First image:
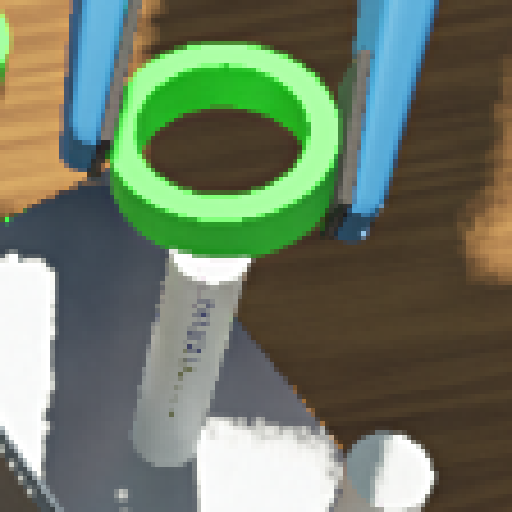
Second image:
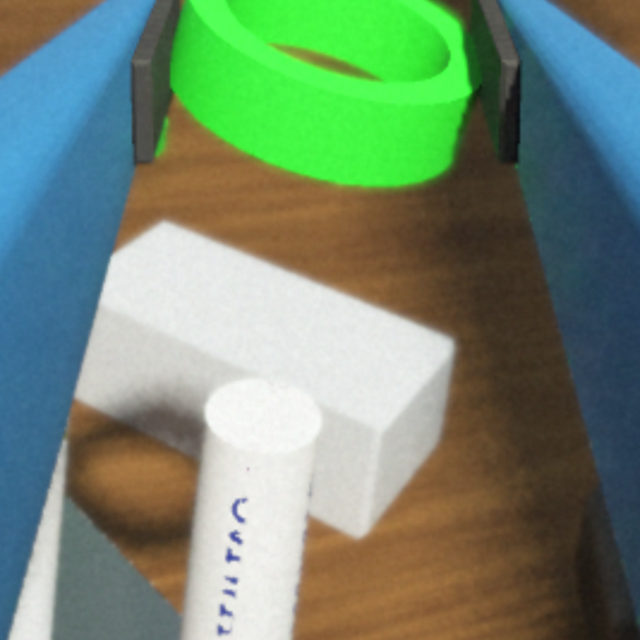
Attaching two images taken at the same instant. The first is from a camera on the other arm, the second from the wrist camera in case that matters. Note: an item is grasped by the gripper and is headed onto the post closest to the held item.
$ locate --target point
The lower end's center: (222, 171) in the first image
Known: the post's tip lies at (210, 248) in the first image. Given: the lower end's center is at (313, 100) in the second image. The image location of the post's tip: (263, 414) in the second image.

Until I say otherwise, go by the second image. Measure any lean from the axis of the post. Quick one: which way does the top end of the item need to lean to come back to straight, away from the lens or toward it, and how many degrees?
Away from the lens, 3°
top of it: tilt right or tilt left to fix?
left
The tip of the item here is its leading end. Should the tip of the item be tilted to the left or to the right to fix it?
The tip should be tilted to the right.
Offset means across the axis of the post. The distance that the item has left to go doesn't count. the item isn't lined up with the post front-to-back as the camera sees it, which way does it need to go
forward, toward the camera
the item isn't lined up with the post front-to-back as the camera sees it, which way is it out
back, away from the camera
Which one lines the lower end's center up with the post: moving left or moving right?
left
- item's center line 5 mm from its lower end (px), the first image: (222, 146)
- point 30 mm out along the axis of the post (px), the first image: (239, 127)
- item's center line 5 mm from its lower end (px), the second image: (328, 54)
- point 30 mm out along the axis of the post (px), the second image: (300, 123)
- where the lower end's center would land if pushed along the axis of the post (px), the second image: (278, 372)
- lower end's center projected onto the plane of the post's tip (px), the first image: (195, 288)
